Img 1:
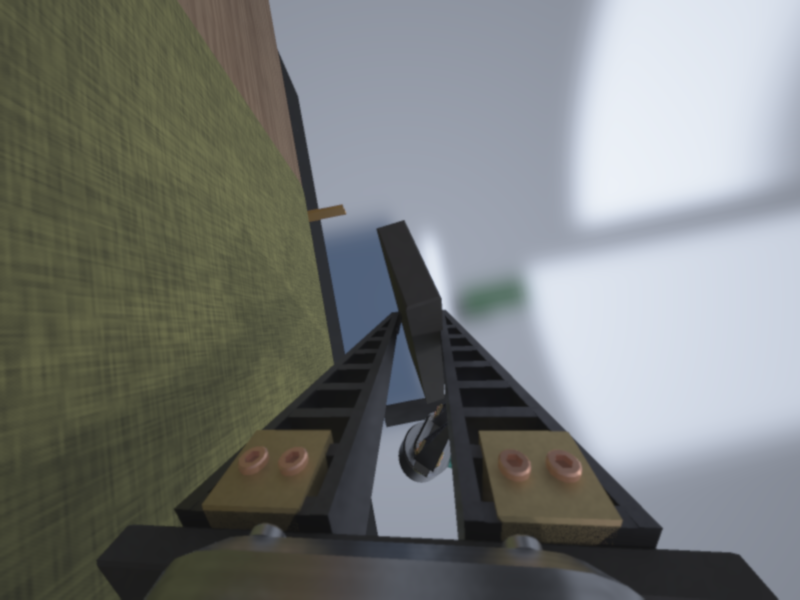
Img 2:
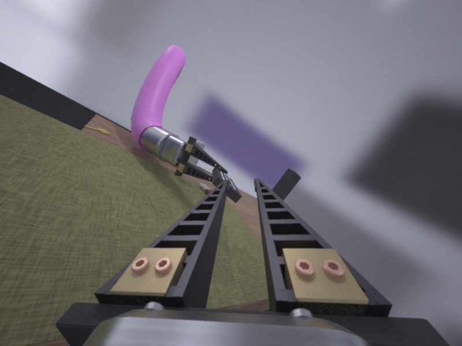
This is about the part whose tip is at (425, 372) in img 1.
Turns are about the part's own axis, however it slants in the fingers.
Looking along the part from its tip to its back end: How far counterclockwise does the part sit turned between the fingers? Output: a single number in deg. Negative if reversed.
-18
